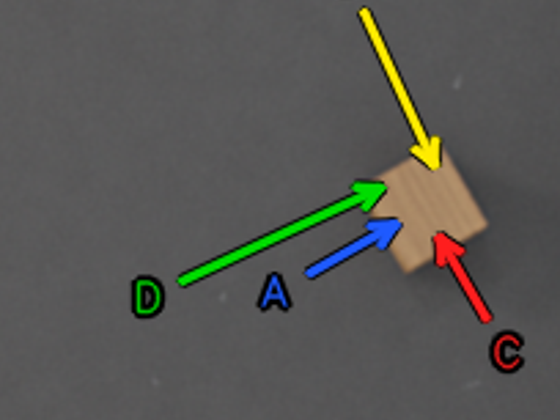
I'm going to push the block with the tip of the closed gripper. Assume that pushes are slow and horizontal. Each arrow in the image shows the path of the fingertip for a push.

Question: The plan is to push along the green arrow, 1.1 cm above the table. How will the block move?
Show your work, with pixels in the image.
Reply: The push goes from (182, 280) to (380, 187).
In the image, it goes mostly right.
The center of mass is at (422, 209).
The push's line passes above the center of mass.
Pushing right, above the center of mass, turns it clockwise.
Answer: It slides, and turns clockwise by about 30° (seen from above).
